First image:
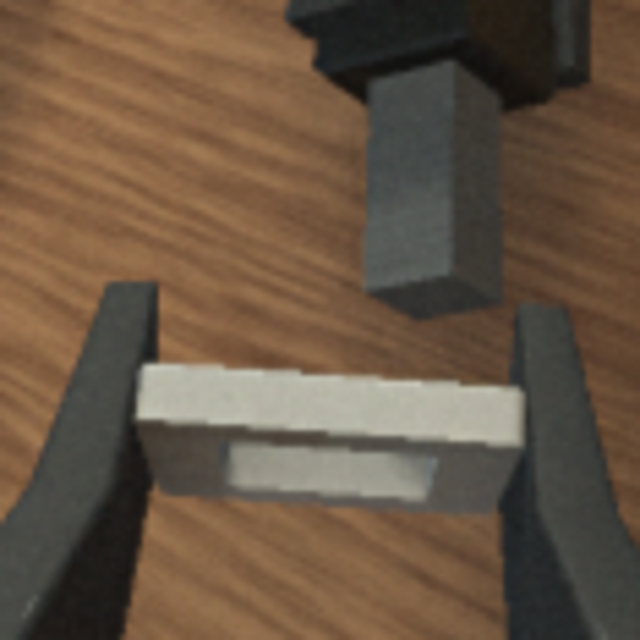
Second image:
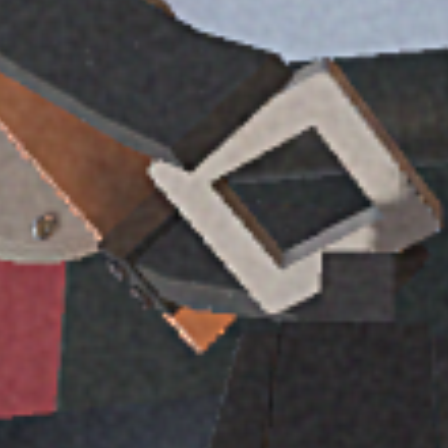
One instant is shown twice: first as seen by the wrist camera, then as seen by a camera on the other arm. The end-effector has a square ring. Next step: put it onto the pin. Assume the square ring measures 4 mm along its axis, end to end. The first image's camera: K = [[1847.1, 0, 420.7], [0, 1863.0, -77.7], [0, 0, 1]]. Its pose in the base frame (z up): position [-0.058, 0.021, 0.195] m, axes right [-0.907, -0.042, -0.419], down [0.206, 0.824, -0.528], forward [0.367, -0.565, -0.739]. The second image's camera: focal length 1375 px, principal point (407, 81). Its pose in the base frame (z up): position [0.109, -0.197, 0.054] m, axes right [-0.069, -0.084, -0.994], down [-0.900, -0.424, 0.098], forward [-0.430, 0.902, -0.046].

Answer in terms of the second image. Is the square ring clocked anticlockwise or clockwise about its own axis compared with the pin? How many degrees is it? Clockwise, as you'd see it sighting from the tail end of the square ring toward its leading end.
Clockwise, 35 degrees
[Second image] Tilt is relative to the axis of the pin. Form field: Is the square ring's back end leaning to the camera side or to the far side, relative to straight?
The back end leans 4° to the camera side.
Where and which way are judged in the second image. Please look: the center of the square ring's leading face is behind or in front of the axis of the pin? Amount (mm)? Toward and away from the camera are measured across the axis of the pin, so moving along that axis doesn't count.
In front, 4.4 mm
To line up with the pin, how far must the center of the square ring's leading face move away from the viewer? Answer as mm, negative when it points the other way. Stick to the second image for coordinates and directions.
4.4
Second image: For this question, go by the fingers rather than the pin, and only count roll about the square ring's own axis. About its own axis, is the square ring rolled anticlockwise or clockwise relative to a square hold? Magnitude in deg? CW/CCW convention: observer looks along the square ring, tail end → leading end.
0 degrees
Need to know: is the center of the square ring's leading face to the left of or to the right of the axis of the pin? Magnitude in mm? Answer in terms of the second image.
Left, 8.8 mm
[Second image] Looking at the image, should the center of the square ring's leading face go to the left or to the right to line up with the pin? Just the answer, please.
Right
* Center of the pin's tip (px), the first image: (433, 298)
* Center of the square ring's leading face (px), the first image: (331, 419)
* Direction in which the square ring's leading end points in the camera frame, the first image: [0.05, -0.88, 0.47]
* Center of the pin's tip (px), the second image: (356, 280)
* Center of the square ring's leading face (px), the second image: (296, 200)
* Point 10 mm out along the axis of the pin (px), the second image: (357, 240)
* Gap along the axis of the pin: 12.4 mm
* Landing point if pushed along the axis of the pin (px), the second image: (291, 248)
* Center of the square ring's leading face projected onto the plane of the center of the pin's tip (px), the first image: (336, 277)
